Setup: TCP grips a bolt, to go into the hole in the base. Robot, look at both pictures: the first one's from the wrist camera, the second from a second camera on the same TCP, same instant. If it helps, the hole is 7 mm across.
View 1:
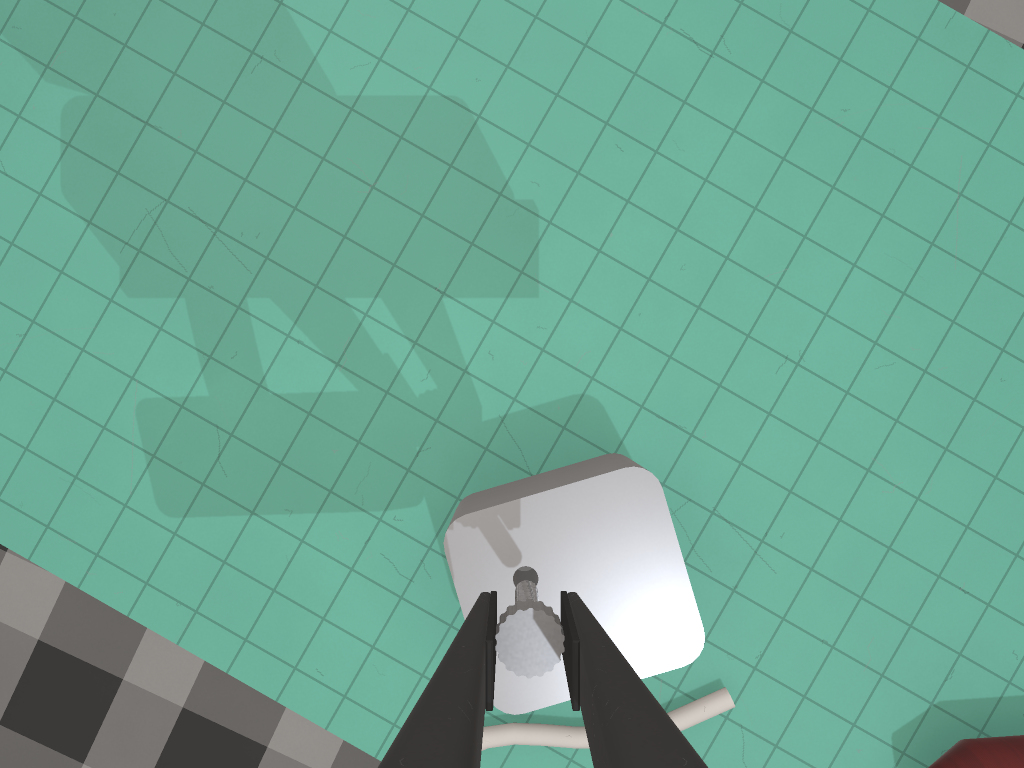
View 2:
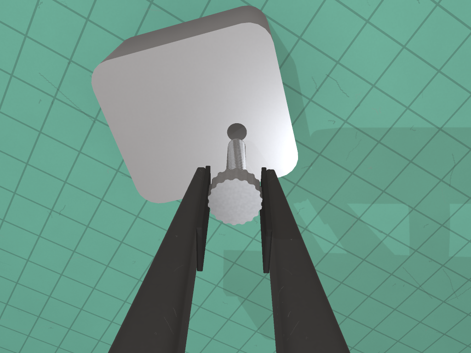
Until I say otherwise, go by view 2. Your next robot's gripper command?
It's lined up and straight, so slide it straight in.
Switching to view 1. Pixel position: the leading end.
(526, 591)
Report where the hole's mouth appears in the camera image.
(525, 578)
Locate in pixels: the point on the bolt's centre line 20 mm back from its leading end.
(528, 618)
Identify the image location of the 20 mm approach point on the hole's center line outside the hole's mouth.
(527, 602)
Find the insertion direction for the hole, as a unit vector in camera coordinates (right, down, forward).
[0.00, 0.00, 1.00]
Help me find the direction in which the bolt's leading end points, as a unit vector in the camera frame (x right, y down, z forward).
[0.00, 0.00, 1.00]
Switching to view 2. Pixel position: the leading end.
(236, 146)
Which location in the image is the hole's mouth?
(236, 132)
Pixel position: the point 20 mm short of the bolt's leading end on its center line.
(235, 176)
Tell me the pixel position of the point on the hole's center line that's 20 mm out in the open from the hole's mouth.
(236, 158)
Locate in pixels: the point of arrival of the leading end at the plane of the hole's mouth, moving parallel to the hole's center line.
(237, 132)
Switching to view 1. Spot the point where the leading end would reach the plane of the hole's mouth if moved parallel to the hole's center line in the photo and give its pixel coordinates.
(525, 578)
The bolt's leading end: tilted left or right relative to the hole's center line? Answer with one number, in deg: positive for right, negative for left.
0
